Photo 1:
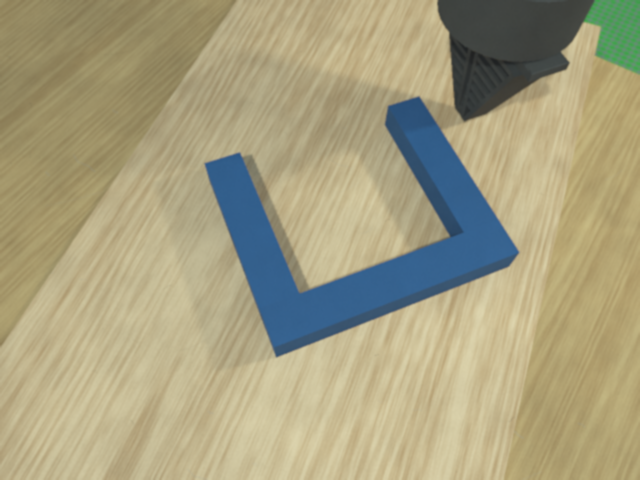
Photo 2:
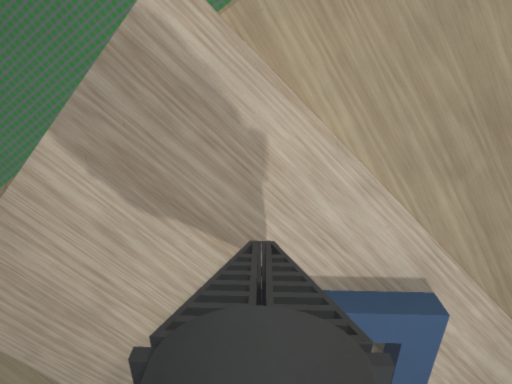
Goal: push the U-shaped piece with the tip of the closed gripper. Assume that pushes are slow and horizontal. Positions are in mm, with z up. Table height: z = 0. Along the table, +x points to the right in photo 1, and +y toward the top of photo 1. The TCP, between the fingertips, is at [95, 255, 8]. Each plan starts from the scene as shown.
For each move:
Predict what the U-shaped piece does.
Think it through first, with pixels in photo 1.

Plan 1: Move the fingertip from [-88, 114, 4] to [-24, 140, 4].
Center of mass: [364, 234]
Path: [175, 306] to [291, 265]
The line of the push goes through the center of mass.
That leaves almost no lever to turn it.
Answer: It slides along with almost no turn.

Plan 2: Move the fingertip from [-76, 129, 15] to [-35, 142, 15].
Center of mass: [364, 234]
Path: [197, 274] to [272, 253]
Looking along the push, its line passes 1 mm left of the center of mass.
That leaves almost no lever to turn it.
Answer: It slides along with almost no turn.

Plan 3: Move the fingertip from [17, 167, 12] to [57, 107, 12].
Center of mass: [364, 234]
Path: [361, 220] to [436, 315]
Looking along the push, its line passes 3 mm left of the center of mass.
That leaves almost no lever to turn it.
Answer: It slides along with almost no turn.

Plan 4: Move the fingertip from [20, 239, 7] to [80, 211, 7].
Center of mass: [364, 234]
Path: [361, 129] to [455, 165]
Looking along the push, its line passes 73 mm left of the center of mass.
Pushing on the left turns it clockwise.
Answer: It slides, and turns clockwise by about 25° (seen from above).

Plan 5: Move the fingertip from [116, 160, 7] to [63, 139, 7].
Center of mass: [364, 234]
Path: [524, 234] to [440, 266]
Looking along the push, its line passes 35 mm left of the center of mass.
Pushing on the left turns it clockwise.
Answer: It slides, and turns clockwise by about 10° (seen from above).

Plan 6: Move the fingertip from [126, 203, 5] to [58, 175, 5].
Center of mass: [364, 234]
Path: [528, 177] to [425, 214]
Looking along the push, its line passes 1 mm right of the center of mass.
That leaves almost no lever to turn it.
Answer: It slides along with almost no turn.
